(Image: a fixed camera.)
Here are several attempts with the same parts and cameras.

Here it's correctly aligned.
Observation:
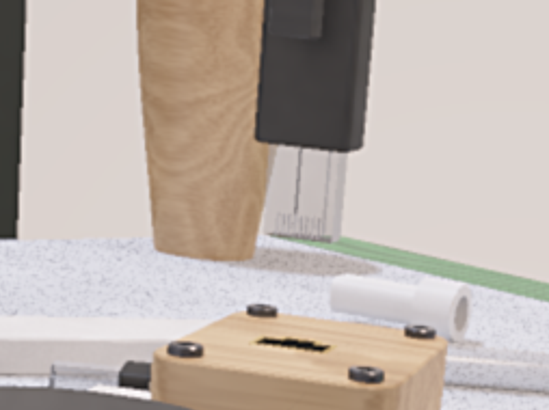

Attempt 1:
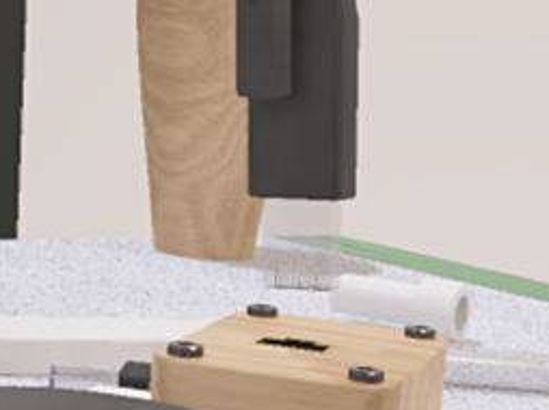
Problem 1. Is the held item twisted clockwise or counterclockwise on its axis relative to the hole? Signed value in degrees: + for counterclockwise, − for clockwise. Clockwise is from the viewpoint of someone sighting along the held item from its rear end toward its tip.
-2.4

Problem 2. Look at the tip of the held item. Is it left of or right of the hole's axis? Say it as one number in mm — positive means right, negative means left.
0.6

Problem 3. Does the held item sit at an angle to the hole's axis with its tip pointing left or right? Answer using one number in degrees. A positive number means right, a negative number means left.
3.9
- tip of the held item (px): (301, 288)

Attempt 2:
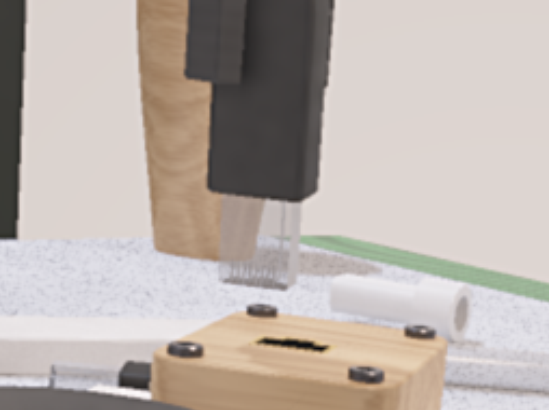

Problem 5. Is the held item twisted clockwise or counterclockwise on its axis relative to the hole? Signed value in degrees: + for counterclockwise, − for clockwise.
0.8

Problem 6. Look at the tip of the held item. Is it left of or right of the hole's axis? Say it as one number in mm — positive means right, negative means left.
-6.6

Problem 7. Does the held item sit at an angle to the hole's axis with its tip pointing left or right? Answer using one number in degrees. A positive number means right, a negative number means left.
0.9
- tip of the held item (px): (257, 283)

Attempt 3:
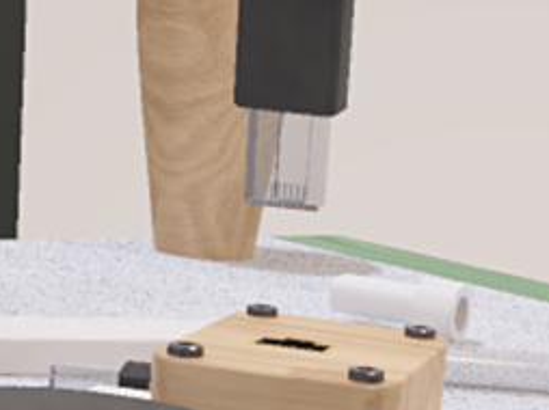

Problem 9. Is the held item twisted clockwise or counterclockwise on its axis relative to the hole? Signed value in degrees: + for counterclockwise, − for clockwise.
3.8

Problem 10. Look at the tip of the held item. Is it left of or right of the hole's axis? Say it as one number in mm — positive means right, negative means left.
-3.1

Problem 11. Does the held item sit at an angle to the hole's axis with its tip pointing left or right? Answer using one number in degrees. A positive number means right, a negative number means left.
0.9
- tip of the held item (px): (284, 205)

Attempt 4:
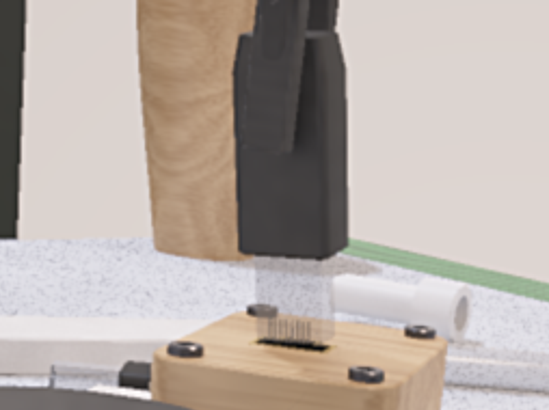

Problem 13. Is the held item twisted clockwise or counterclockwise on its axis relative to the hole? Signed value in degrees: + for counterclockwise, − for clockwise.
-4.8

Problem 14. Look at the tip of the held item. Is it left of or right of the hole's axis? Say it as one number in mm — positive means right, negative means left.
0.4

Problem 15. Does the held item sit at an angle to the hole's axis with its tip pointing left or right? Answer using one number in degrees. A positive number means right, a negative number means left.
5.7
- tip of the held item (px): (296, 338)

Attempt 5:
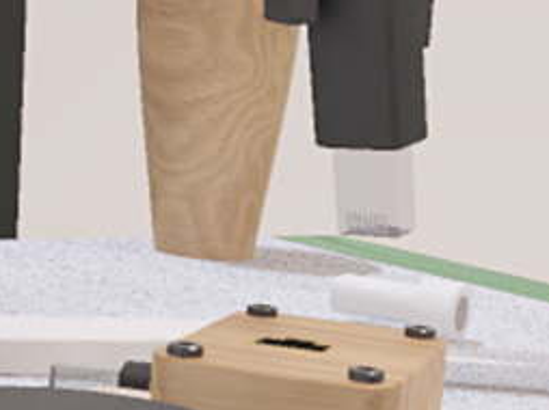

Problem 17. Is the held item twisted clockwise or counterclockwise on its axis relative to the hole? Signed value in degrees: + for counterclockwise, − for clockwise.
-15.0

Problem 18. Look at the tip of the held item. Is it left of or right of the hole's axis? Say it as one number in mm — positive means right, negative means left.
12.5

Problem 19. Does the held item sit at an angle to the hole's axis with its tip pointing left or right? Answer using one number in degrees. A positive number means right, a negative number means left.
8.6
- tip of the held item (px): (377, 232)

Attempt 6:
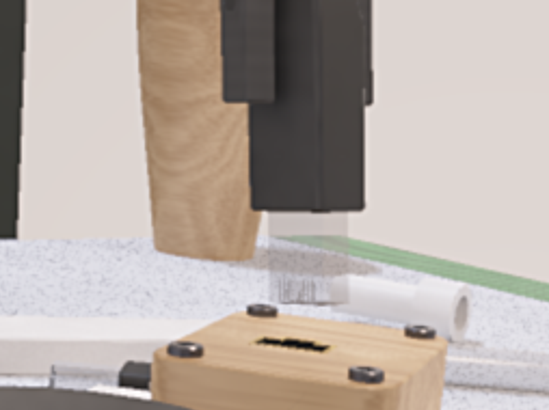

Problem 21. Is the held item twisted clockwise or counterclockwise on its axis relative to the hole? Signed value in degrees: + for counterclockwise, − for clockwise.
-25.2

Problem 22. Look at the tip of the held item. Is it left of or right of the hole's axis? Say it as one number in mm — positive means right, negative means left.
2.1

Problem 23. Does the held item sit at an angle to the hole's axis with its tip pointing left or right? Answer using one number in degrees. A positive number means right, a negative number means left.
5.5
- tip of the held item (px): (309, 303)

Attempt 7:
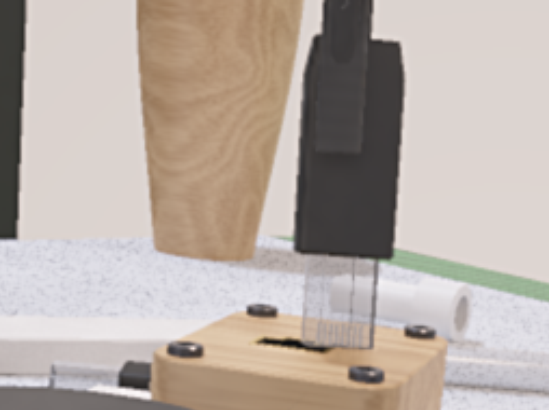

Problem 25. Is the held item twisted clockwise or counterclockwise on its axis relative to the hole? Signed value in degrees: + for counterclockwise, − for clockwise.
18.6

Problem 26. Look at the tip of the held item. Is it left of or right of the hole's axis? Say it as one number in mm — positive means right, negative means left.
7.3

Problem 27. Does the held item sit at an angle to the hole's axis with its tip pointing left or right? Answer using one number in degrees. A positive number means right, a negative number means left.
1.3
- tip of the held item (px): (336, 346)
